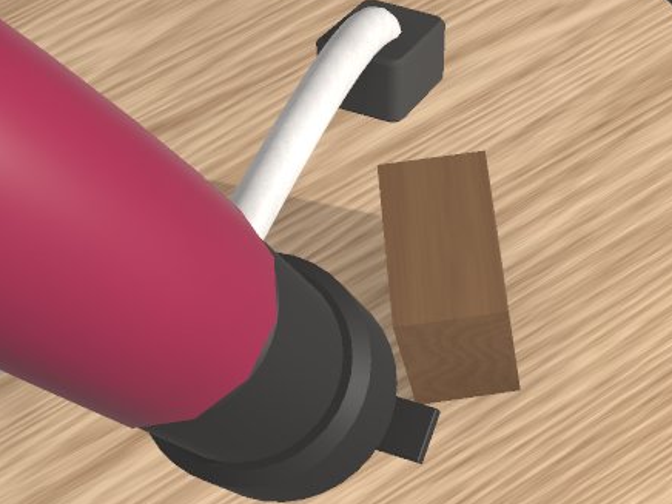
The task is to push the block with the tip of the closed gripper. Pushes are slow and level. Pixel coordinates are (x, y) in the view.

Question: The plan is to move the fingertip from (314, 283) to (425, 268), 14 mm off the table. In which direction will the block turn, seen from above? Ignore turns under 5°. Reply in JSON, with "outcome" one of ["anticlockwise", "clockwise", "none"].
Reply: {"outcome": "clockwise"}

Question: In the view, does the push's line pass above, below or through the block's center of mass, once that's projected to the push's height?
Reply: Above it

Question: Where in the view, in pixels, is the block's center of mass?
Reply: (450, 279)
